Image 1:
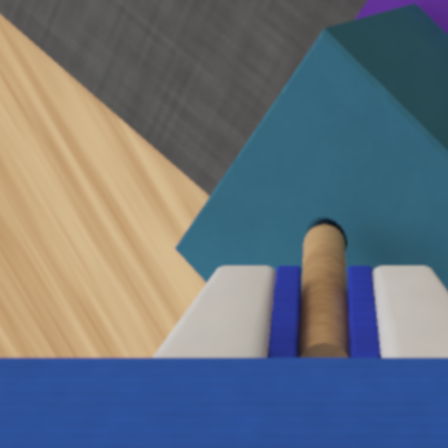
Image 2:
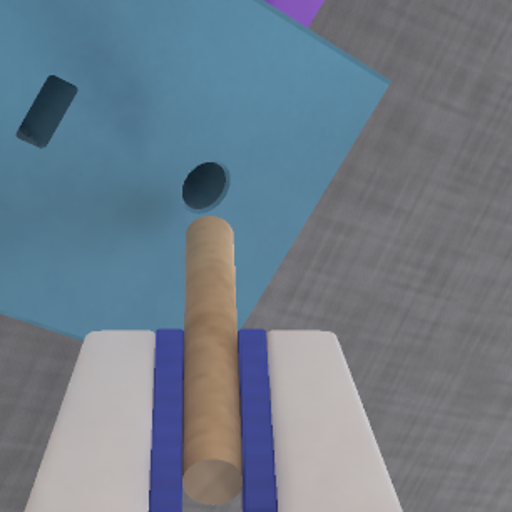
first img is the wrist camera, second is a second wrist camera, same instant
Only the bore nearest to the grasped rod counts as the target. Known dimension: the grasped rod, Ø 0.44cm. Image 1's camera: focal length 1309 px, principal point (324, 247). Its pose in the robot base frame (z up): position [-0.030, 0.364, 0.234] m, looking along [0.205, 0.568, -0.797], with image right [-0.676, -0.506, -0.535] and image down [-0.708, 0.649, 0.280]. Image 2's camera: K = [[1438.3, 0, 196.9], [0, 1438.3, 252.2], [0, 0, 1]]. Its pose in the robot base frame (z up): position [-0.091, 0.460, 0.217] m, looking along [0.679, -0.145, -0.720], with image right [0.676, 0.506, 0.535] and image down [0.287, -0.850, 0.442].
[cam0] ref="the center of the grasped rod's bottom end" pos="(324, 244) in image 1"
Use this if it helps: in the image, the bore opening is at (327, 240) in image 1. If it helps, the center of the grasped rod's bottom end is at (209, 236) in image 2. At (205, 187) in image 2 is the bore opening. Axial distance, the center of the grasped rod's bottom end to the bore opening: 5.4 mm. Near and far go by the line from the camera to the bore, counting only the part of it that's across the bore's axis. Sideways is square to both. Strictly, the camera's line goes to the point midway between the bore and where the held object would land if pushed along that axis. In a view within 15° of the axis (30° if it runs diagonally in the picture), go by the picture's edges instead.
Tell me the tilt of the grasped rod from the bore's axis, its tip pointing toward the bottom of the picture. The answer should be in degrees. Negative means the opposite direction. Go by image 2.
-24
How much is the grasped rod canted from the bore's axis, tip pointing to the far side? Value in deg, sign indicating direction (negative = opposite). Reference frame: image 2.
22
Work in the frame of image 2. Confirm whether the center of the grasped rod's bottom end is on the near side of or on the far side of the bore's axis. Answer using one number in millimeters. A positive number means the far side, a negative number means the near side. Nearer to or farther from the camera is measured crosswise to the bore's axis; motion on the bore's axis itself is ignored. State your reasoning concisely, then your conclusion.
Image 2: tip at (209, 236), bore at (205, 187)
Image 1: tip at (324, 244), bore at (327, 240)
Let g be the gap along the axis, d the offset away from image 2's camera, and s the offset downward in image 2
s ≈ 3.4 mm
In image 2 it looks 3.0 mm out along the axis: 0.68 g + 0.74 d - 0.01 s = 3.0
In image 1 it looks 0.2 mm across the axis (down is positive): -0.98 d - 0.18 s = 0.2
Solving: g = 5.4 mm, d = -0.8 mm
Final answer: -0.8
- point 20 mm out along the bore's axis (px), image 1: (219, 296)
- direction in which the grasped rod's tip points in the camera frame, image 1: [0.00, -0.31, 0.95]
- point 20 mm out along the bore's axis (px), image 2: (333, 284)
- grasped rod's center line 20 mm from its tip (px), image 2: (211, 370)
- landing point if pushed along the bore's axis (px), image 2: (178, 211)
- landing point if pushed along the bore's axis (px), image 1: (350, 230)
